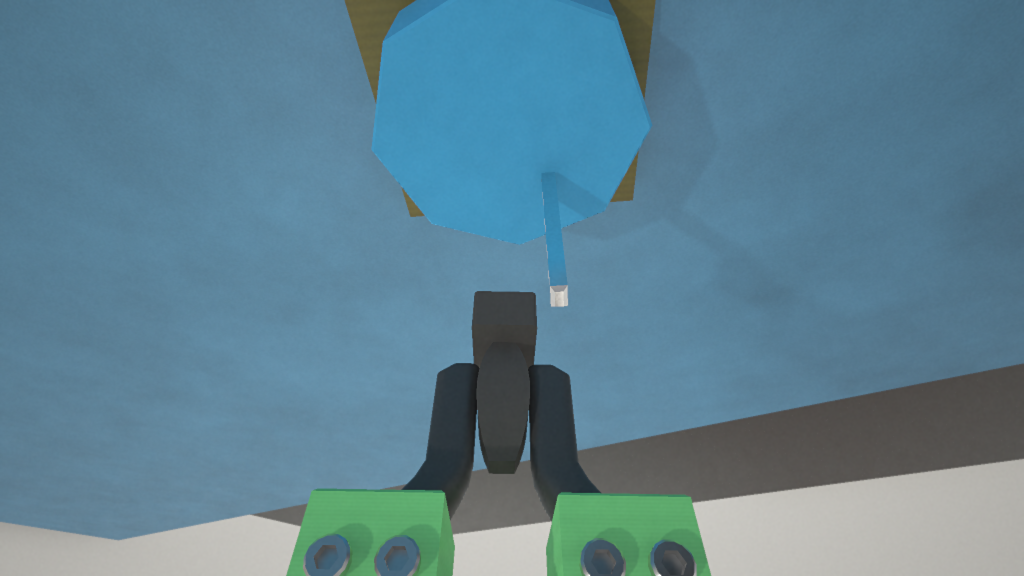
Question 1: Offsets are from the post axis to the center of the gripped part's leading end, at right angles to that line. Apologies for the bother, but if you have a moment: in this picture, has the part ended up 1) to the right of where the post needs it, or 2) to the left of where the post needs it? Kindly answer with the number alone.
2
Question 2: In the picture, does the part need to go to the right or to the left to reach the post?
It needs to go to the right.
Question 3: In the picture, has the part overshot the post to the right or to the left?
It has overshot to the left.
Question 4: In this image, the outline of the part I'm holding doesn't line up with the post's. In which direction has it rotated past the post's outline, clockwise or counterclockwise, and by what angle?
Clockwise, 6.5°.
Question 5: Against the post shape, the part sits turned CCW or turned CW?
CW
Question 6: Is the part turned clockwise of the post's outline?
Yes.
